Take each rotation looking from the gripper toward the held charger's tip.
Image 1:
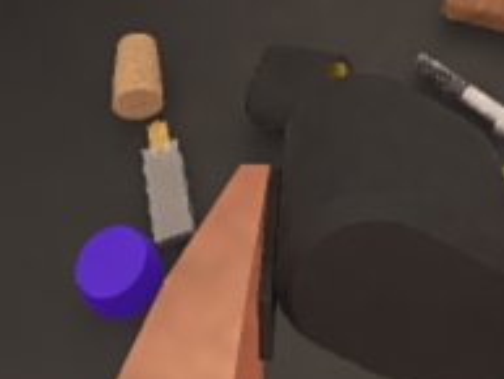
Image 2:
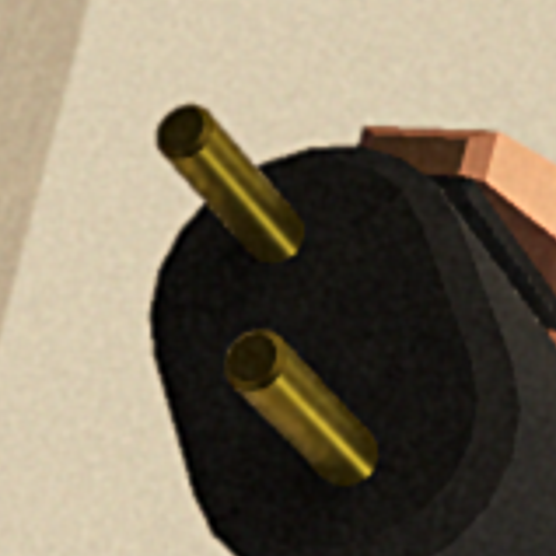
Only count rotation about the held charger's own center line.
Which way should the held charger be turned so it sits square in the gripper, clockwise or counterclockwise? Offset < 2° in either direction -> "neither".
Counterclockwise
